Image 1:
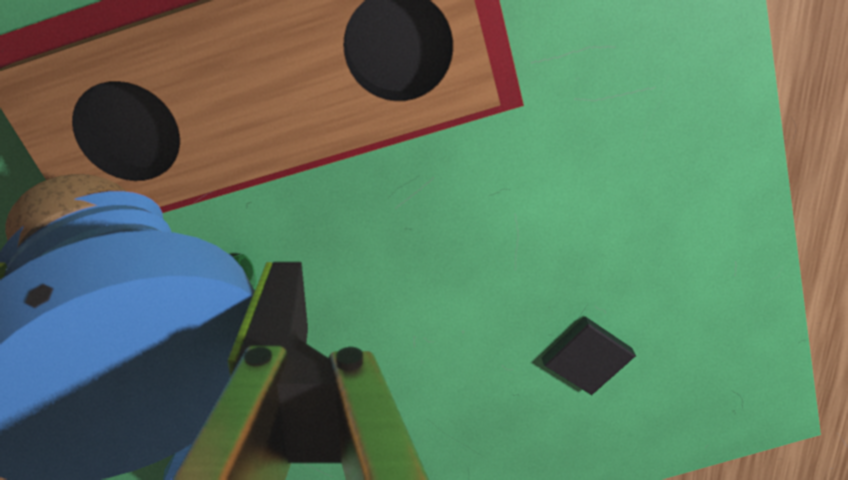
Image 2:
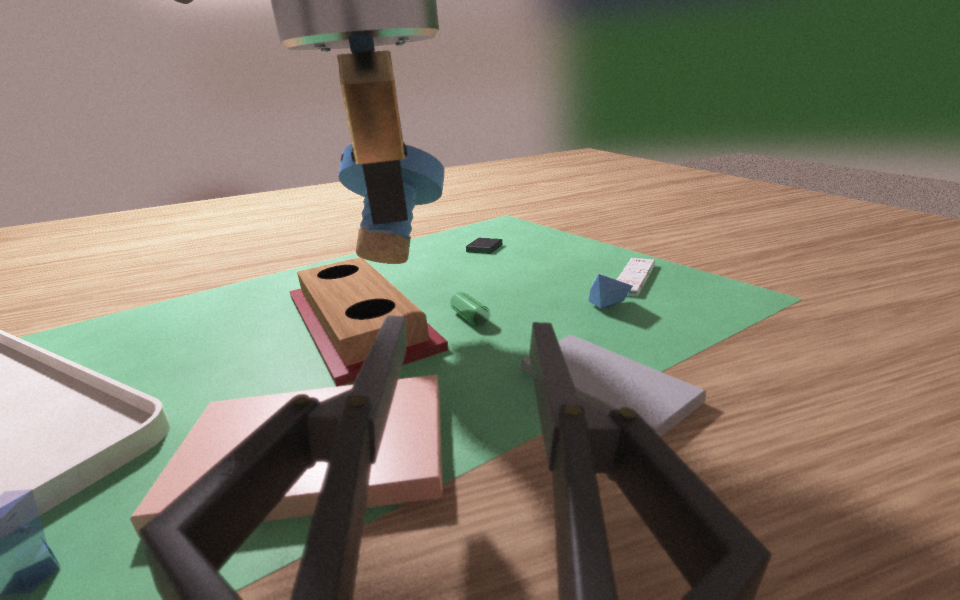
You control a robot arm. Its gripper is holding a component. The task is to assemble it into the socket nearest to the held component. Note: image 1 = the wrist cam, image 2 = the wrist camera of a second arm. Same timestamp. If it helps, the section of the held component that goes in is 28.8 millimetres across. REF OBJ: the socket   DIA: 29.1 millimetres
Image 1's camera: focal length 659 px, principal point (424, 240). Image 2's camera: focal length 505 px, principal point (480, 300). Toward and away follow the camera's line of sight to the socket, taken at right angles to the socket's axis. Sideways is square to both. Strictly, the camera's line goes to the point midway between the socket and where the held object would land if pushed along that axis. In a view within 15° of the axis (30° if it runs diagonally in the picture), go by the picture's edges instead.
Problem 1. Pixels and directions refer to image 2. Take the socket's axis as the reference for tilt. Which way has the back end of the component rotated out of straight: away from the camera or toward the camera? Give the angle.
Away from the camera, 30.9°

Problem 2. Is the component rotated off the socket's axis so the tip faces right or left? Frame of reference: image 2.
left

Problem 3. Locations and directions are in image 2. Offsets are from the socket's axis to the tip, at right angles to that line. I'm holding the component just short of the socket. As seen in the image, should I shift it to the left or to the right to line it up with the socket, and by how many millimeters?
To the left, 11.3 mm

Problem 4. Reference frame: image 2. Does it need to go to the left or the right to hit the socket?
left

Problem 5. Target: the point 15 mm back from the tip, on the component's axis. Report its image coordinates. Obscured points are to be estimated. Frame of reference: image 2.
(385, 231)

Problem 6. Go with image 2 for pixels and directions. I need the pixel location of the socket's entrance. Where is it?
(370, 308)

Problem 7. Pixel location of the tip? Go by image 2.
(381, 257)

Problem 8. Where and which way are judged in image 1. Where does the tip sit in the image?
(73, 220)

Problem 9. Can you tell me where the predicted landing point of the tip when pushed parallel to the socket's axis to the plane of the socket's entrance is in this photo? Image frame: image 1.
(120, 171)

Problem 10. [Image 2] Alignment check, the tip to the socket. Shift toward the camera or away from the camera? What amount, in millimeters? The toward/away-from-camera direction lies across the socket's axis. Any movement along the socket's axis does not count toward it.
away, 4.8 mm

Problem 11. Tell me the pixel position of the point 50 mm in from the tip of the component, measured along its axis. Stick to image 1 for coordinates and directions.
(129, 371)

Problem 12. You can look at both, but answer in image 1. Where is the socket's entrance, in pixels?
(126, 133)

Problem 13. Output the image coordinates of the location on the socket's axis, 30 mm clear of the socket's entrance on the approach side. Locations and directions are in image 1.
(80, 175)

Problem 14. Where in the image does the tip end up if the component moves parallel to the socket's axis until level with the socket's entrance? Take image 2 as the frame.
(390, 308)

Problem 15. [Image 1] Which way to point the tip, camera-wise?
Toward the camera.
